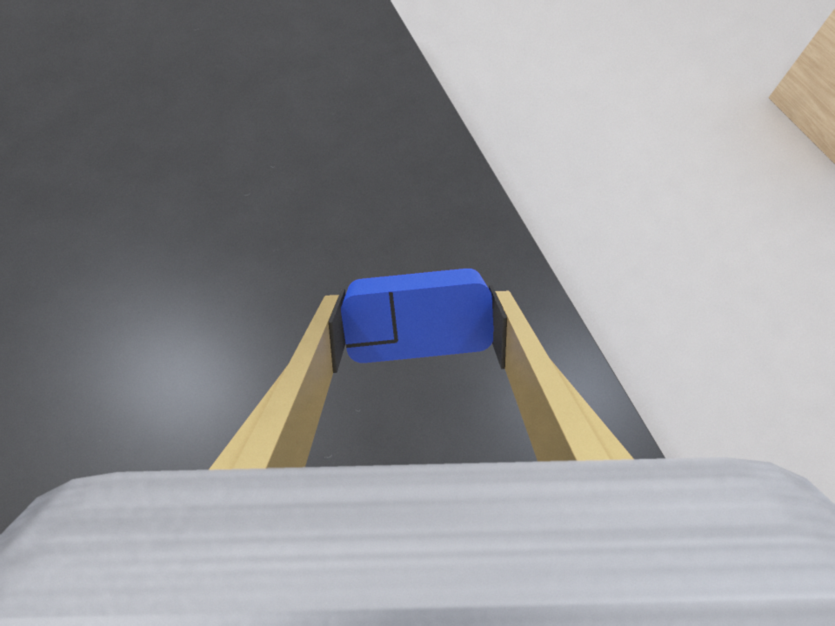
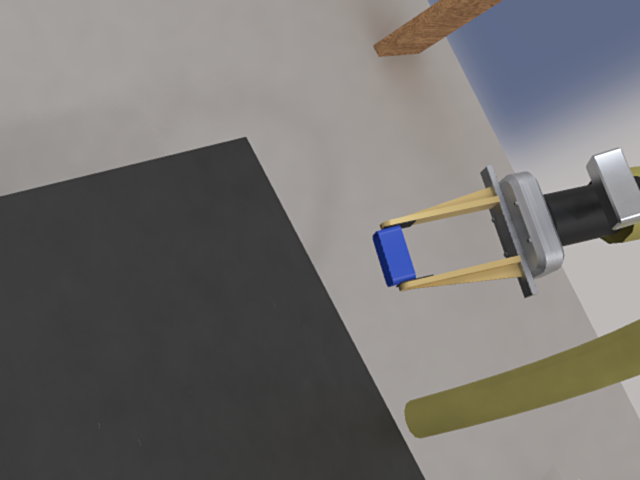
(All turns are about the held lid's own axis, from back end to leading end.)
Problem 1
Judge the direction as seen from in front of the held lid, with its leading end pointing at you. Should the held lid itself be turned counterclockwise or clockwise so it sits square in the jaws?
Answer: Counterclockwise
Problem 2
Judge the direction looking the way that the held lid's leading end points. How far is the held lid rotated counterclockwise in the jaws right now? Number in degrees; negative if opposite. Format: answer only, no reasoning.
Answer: 4
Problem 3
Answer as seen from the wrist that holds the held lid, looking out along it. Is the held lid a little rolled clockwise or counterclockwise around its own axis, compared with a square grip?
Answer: Counterclockwise
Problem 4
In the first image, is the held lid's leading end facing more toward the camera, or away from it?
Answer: Away
